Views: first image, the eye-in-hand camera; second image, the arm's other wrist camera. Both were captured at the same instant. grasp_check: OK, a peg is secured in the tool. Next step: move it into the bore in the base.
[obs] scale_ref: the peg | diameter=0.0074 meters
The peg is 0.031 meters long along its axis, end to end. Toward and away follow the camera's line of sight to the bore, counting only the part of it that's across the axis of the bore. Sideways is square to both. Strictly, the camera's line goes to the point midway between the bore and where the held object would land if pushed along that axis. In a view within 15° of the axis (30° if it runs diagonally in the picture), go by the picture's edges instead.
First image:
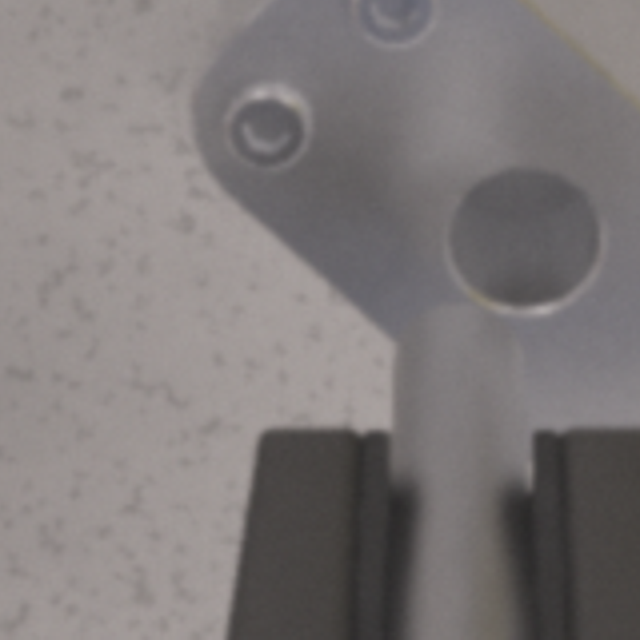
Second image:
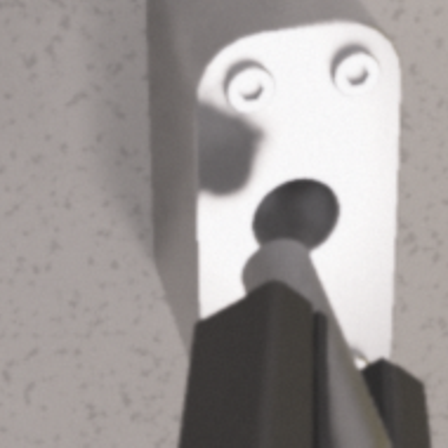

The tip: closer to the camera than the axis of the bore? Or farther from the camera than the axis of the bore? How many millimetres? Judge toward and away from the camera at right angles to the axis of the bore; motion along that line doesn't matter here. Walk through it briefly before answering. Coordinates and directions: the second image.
The second image: tip at (276, 271), bore at (296, 218)
The first image: tip at (457, 359), bore at (524, 241)
Let g be the gap along the axis, d the offset away from the second image's camera, and s the offset to the right in the second image
s ≈ -4.1 mm
In the second image it looks 3.5 mm out along the axis: 0.61 g + 0.8 d + 0.02 s = 3.5
In the first image it looks -4.2 mm across the axis (right is positive): 0.91 d + 0.42 s = -4.2
Solving: g = 9.4 mm, d = -2.7 mm
So: 2.7 mm closer

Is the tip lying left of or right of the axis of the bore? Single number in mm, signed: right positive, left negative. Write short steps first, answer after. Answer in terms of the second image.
Tip at (276, 271), bore at (296, 218)
Gap along the axis ≈ 9.4 mm
Pushed straight in, it lands at (251, 217)
Its miss has a component of 40.1 px left
Scale that way ≈ 9.83 px/mm
Offset = 40.1 / 9.83 = 4.1 mm
So: -4.1

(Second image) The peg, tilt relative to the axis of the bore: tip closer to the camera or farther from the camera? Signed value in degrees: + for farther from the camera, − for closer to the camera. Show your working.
If it were straight, the peg would be seen about 39° from end-on
It's seen about 41° from end-on
Its tail end leans 41 - 39 = 2° farther from the camera, so its tip points closer to the camera
So: -2

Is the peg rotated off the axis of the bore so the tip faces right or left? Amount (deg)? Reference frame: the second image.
3° right
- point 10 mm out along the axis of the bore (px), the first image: (529, 320)
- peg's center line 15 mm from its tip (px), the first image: (460, 520)
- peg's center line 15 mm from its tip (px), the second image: (317, 378)
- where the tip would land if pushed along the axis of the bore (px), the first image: (457, 283)
